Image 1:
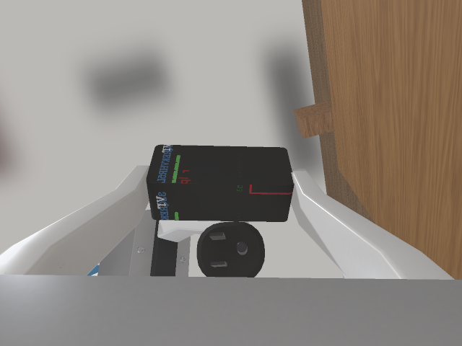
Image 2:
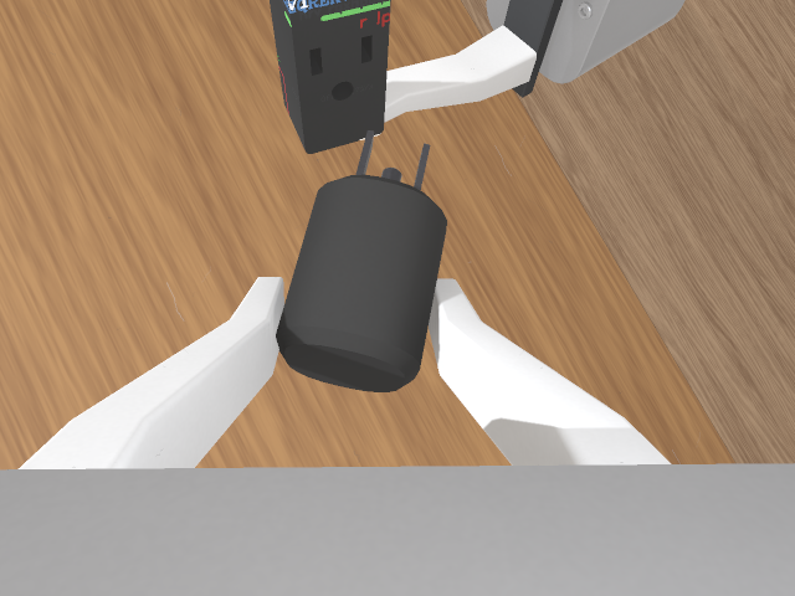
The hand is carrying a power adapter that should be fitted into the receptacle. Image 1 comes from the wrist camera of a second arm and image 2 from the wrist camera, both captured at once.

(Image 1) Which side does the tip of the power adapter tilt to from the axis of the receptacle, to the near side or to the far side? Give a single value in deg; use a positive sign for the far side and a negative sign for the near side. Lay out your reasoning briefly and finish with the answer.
Tip at (228, 247)
50 mm back along its center line: (233, 256)
If it were straight, that would be at (225, 308)
The difference has a component of 43.4 px to the far side
At about 1.56 px/mm, that's 43.4 / 1.56 = 27.8 mm
Its tail end leans asin(27.8 / 50) = 34° that way, so its tip points to the near side
So: -34
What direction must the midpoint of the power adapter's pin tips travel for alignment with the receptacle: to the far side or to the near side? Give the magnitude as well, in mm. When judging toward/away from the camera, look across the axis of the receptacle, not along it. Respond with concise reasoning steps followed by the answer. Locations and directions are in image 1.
Image 1: tip at (228, 247), receptacle at (220, 199)
Image 2: tip at (395, 158), receptacle at (342, 72)
Let g be the gap along the axis, d the offset away from image 1's camera, and s the offset to the right in image 1
s ≈ 3.9 mm
In image 1 it looks 21.3 mm out along the axis: 0.73 g - 0.68 d + 0.01 s = 21.3
In image 2 it looks 1.8 mm across the axis (right is positive): -0.95 d - 0.32 s = 1.8
Solving: g = 26.1 mm, d = -3.2 mm
So: 3.2 mm to the far side
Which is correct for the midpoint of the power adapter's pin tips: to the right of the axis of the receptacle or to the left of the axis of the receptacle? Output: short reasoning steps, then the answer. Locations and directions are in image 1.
Tip at (228, 247), receptacle at (220, 199)
Gap along the axis ≈ 26.0 mm
Pushed straight in, it lands at (230, 205)
Its miss has a component of 9.7 px right
Scale that way ≈ 2.5 px/mm
Offset = 9.7 / 2.5 = 3.9 mm
So: right
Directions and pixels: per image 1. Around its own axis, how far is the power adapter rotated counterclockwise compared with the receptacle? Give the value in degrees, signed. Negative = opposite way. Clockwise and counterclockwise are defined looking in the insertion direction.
-3
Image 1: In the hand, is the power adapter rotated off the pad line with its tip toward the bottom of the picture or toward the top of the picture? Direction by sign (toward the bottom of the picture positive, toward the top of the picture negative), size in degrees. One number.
+12
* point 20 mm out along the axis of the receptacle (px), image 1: (220, 232)
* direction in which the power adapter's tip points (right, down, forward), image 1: [-0.06, -0.30, -0.95]
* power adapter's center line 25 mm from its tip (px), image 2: (372, 251)
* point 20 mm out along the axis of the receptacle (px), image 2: (372, 131)
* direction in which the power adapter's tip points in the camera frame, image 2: [0.19, -0.90, 0.38]
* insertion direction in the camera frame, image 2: [-0.39, -0.83, 0.40]
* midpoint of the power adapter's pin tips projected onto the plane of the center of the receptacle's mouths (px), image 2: (355, 81)
